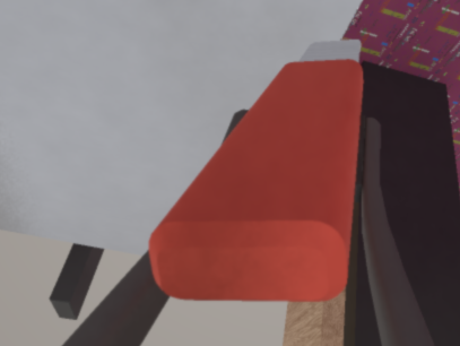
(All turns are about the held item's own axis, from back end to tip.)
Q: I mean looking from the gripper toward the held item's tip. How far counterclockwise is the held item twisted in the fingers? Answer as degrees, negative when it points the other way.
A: 6.3
